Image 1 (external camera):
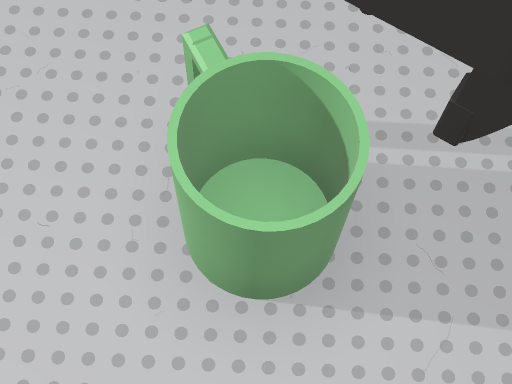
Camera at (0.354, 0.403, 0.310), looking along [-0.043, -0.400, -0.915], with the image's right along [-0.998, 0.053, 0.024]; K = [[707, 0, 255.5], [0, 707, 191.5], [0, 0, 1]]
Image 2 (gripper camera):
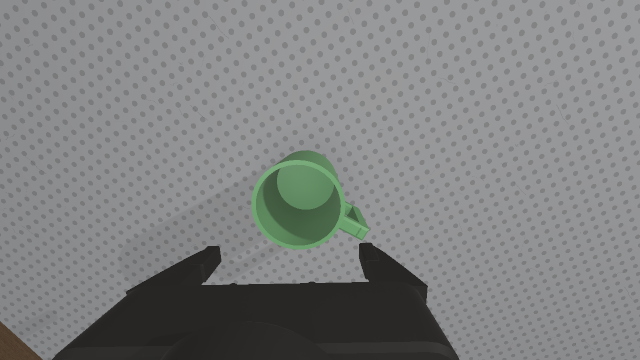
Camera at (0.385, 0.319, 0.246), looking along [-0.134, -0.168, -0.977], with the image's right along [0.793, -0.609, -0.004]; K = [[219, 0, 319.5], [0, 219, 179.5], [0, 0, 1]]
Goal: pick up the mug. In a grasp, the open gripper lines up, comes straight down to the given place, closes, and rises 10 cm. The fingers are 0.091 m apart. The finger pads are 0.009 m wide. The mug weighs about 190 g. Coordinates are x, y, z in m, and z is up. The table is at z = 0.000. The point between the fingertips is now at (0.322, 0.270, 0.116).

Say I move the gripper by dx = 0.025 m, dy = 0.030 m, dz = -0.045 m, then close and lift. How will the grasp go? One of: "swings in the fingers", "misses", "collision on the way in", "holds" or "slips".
holds
